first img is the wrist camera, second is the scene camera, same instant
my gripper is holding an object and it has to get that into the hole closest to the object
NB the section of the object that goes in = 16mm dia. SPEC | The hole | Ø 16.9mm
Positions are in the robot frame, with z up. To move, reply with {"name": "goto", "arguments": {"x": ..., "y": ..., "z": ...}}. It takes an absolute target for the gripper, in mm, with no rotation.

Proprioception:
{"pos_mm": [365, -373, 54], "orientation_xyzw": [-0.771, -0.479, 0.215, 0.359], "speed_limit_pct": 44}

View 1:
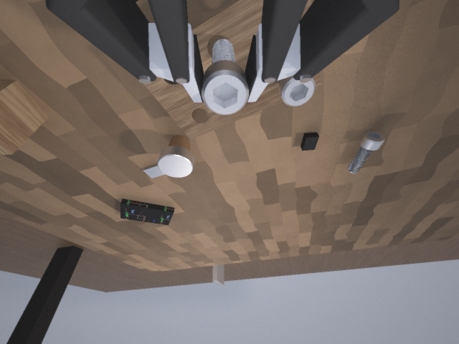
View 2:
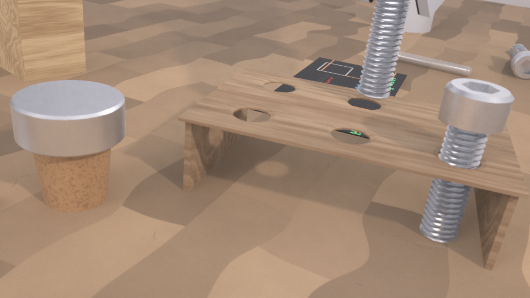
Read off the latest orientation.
[-0.771, -0.479, 0.215, 0.359]
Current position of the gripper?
[365, -373, 54]
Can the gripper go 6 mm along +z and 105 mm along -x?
{"name": "goto", "arguments": {"x": 260, "y": -373, "z": 60}}
